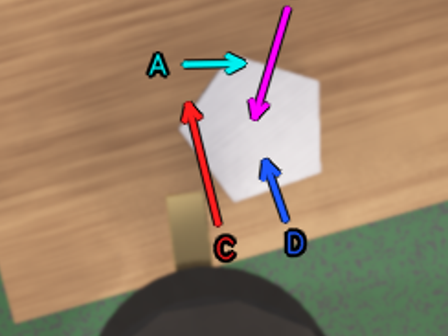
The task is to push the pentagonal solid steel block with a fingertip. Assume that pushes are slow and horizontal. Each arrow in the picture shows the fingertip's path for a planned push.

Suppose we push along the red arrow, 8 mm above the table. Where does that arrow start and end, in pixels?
From [218, 223] to [188, 104]

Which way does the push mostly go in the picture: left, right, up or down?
up

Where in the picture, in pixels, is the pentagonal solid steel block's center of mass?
[253, 126]

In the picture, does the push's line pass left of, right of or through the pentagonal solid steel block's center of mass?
Left of it

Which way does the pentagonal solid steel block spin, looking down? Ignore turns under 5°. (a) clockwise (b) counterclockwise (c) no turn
a
